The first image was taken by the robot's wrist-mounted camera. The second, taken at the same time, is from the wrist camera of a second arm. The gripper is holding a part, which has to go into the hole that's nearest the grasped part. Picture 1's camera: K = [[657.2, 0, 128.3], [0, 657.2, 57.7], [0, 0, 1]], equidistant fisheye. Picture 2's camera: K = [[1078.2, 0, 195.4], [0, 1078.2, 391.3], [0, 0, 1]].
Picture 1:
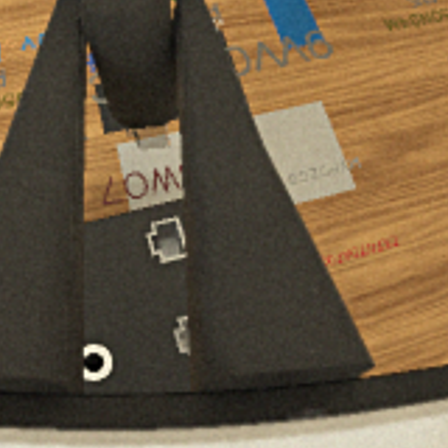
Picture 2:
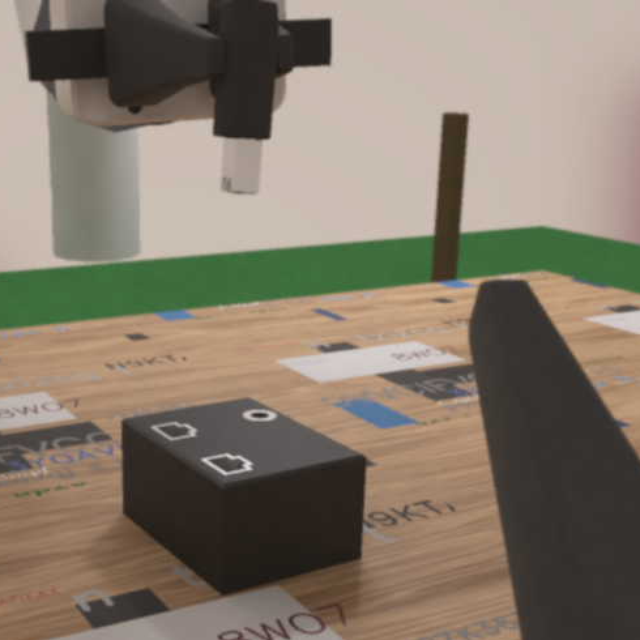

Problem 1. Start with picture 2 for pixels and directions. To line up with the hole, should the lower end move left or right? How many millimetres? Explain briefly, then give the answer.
Lower end at (237, 192), hole at (226, 464)
Gap along the axis ≈ 80.7 mm
Pushed straight in, it lands at (233, 459)
Its miss has a component of 7.0 px right
Scale that way ≈ 3.3 px/mm
Offset = 7.0 / 3.3 = 2.1 mm
Answer: left, 2.1 mm

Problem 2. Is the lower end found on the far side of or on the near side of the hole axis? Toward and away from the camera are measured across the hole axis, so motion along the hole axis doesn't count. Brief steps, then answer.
Picture 2: lower end at (237, 192), hole at (226, 464)
Picture 1: lower end at (152, 125), hole at (170, 239)
Let g be the gap along the axis, d the offset away from picture 2's camera, and s the offset to the right in picture 2
s ≈ 2.1 mm
In picture 2 it looks 76.8 mm out along the axis: 0.93 g + 0.36 d = 76.8
In picture 1 it looks 25.1 mm out along the axis: 0.35 g - 0.9 d + 0.27 s = 25.1
Solving: g = 80.9 mm, d = 4.2 mm
Answer: far side

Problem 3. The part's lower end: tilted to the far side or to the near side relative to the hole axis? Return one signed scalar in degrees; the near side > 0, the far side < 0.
4

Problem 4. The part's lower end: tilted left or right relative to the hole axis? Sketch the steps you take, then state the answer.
Lower end at (237, 192)
50 mm back along its center line: (250, 6)
If it were straight, that would be at (240, 4)
The difference has a component of 10.4 px right
At about 3.7 px/mm, that's 10.4 / 3.7 = 2.8 mm
Its tail end leans asin(2.8 / 50) = 3° that way, so its lower end points left
Answer: left

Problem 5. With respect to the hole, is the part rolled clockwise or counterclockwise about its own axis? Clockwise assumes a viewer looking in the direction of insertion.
clockwise
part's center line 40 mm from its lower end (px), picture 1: (128, 15)
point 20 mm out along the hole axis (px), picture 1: (169, 216)
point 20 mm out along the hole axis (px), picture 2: (227, 401)
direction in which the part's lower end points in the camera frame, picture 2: [-0.06, 0.97, 0.24]
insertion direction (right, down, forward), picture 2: [0.00, 0.95, 0.30]
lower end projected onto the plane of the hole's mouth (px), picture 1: (160, 249)
